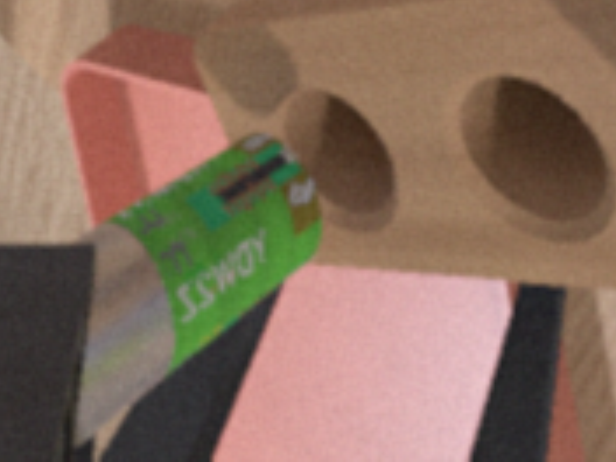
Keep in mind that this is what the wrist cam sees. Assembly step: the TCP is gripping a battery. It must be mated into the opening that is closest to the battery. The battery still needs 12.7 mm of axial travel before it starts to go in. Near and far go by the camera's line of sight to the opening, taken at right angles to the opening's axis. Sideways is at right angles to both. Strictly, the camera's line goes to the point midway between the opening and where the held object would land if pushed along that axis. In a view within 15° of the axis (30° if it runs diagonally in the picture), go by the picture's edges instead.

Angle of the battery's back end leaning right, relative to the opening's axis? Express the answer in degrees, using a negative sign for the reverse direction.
-11
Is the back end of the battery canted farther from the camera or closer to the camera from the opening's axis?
closer
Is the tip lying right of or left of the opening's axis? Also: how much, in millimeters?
2.4 mm left
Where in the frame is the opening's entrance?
(331, 158)
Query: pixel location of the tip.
(275, 197)
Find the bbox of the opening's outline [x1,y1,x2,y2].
[278, 96, 388, 221]
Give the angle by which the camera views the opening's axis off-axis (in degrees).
51
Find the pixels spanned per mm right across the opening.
6.9
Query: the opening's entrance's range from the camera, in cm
17.0 cm
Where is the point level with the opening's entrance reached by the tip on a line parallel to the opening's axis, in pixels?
(322, 144)
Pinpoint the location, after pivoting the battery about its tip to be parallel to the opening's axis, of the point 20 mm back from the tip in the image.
(187, 298)
